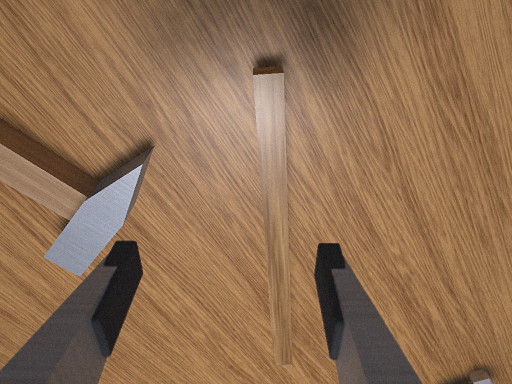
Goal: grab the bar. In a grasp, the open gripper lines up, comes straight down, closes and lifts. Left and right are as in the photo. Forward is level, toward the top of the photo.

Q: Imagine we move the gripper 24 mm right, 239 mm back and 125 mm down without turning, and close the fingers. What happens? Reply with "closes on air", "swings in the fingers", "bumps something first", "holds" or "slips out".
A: holds

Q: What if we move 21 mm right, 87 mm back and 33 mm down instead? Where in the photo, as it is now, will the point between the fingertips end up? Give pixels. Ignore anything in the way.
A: (275, 335)

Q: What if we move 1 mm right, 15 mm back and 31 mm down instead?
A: (235, 237)

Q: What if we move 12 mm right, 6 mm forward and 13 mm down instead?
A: (261, 224)

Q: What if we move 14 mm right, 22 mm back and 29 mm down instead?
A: (265, 252)
